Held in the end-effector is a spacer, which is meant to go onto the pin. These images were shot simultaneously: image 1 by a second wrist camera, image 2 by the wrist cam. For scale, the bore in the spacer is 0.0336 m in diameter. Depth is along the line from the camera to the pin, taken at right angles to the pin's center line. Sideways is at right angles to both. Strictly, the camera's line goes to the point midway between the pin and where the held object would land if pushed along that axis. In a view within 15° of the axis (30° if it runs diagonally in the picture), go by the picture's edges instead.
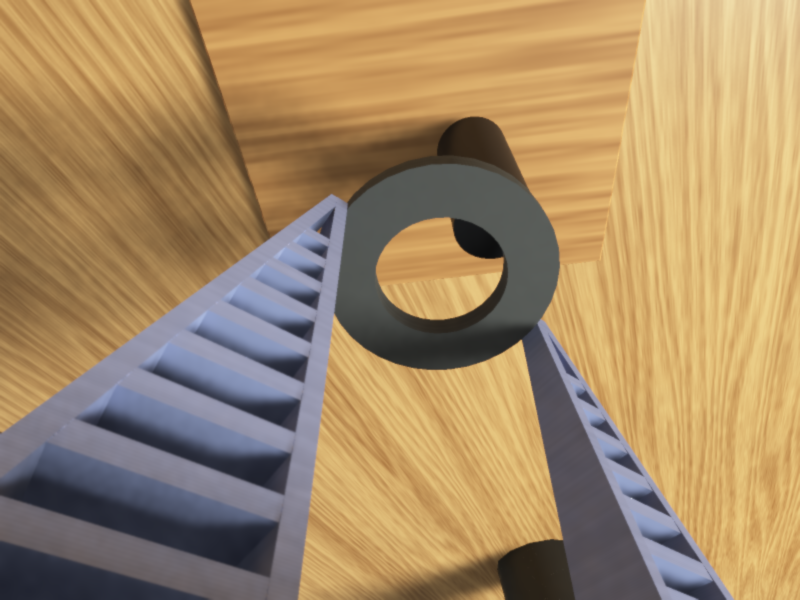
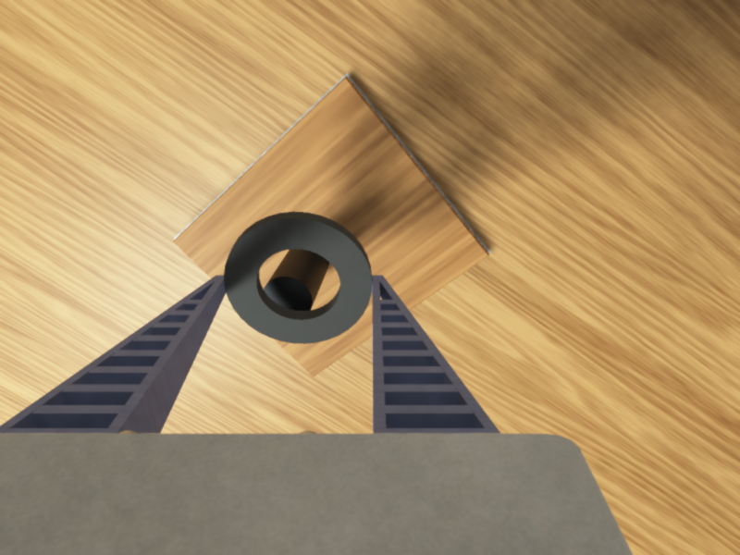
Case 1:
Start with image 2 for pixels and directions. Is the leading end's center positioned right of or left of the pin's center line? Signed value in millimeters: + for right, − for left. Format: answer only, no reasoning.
0.5

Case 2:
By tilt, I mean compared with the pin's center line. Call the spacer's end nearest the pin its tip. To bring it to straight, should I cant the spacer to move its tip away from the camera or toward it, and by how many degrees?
Tip away from the camera, 2.5°

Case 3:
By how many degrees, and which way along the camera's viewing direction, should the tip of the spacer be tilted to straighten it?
2.5° away from the camera

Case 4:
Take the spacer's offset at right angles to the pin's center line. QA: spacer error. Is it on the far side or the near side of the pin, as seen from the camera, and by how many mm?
Near side, 17.2 mm

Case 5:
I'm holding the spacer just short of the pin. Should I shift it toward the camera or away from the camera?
I should shift it away from the camera.

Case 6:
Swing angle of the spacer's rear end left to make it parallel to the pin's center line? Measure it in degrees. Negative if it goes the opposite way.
8.8

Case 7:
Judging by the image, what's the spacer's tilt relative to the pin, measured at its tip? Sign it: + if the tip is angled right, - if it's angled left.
-8.8°
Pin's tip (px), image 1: (495, 224)
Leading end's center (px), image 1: (439, 267)
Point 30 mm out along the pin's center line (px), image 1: (520, 298)
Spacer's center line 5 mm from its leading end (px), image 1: (440, 276)
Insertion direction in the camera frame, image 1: [-0.04, -0.66, 0.75]
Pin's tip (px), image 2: (287, 299)
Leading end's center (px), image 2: (300, 277)
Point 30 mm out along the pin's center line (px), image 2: (268, 335)
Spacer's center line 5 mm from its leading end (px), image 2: (299, 283)
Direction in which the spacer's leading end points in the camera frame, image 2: [-0.03, -0.51, 0.86]
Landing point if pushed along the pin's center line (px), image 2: (304, 269)
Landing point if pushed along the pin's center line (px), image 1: (436, 249)
